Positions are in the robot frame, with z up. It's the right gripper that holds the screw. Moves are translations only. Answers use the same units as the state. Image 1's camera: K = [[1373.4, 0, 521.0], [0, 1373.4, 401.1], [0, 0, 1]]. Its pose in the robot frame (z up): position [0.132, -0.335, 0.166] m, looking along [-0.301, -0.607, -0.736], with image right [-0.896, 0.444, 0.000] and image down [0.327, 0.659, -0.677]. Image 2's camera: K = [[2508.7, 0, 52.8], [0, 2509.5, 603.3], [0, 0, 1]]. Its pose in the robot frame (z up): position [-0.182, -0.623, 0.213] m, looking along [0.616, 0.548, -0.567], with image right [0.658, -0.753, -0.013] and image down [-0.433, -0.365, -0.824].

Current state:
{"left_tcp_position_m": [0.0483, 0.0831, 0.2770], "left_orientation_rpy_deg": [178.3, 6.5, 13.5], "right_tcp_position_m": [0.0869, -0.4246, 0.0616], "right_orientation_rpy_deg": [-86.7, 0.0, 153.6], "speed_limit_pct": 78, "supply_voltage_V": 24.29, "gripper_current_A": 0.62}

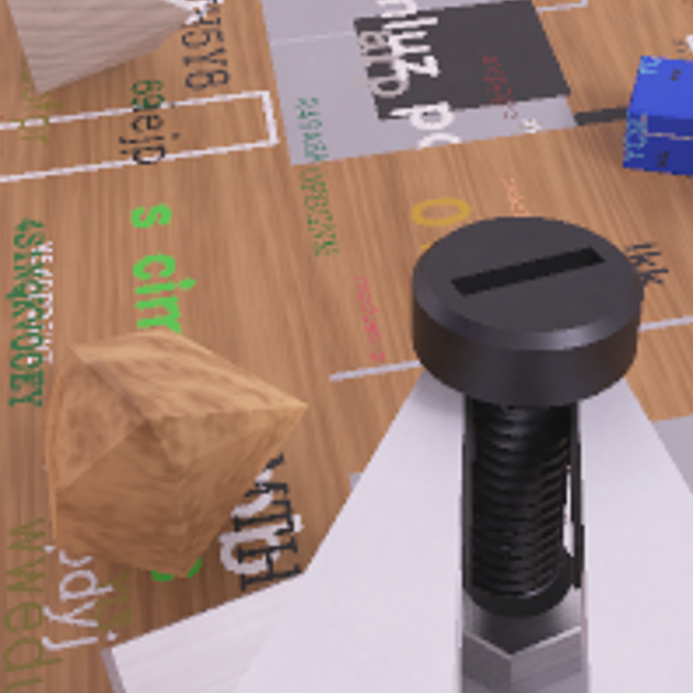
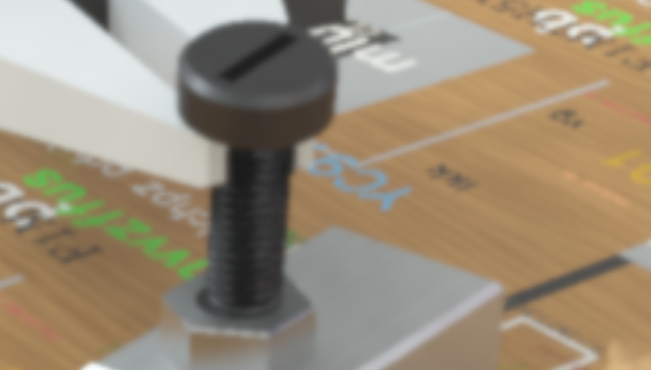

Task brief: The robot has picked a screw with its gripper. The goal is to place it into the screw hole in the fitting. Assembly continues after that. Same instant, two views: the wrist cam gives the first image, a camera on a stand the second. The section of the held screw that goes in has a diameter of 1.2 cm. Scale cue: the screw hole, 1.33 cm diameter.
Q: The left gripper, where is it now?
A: [0.0483, 0.0831, 0.2770]
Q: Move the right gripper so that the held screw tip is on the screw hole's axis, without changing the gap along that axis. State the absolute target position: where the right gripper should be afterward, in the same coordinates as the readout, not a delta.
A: [0.0862, -0.4242, 0.0616]
